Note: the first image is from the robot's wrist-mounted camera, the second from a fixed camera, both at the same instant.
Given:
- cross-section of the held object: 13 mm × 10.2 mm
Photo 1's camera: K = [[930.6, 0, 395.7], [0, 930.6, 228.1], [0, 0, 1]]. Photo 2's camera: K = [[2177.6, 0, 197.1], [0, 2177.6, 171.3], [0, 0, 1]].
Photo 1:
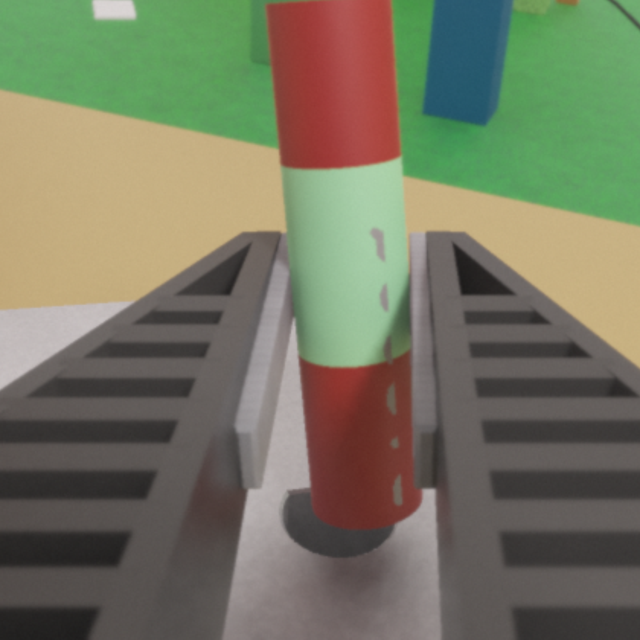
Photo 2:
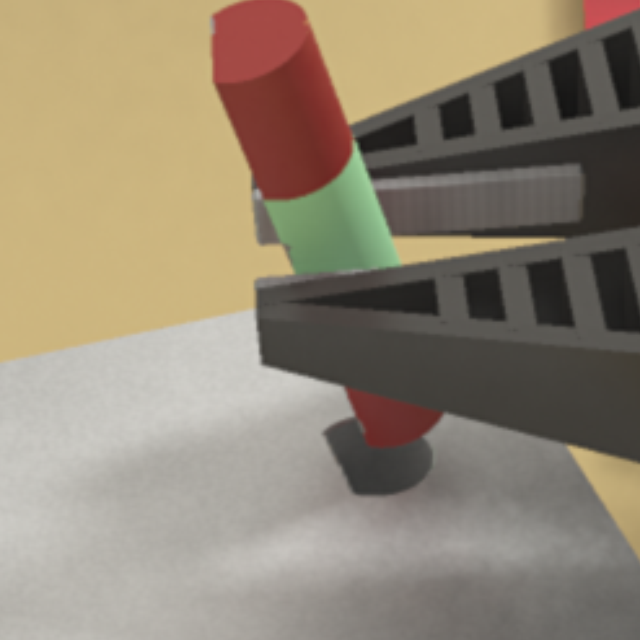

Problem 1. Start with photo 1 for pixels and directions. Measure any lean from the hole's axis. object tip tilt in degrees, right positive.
9
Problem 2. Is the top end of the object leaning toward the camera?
No
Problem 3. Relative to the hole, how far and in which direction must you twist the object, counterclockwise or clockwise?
Twist it 15° counterclockwise.
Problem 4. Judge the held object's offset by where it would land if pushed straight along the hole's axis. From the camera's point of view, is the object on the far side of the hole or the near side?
The near side
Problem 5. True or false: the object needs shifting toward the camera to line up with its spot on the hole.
False
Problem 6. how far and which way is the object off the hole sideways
3.2 mm right
